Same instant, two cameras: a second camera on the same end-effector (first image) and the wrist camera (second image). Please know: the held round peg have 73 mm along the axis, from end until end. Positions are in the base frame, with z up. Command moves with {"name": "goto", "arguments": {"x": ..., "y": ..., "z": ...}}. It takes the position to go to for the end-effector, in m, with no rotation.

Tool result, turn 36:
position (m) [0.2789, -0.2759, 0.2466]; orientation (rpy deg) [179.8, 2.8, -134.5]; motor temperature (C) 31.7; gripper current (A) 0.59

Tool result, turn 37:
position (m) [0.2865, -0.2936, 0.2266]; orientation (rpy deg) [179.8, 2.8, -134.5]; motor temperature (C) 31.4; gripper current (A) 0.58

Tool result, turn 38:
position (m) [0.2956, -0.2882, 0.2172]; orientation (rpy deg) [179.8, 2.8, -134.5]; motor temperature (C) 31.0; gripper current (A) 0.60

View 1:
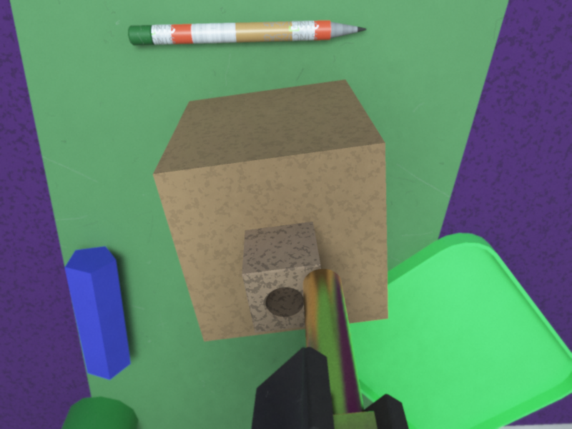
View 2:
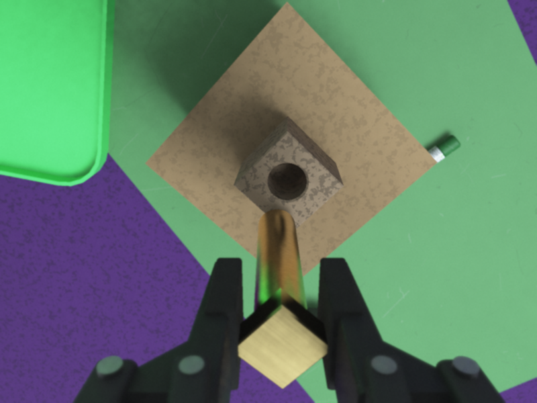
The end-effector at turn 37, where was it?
[0.2865, -0.2936, 0.2266]

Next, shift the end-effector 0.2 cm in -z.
{"name": "goto", "arguments": {"x": 0.2956, "y": -0.2882, "z": 0.2152}}
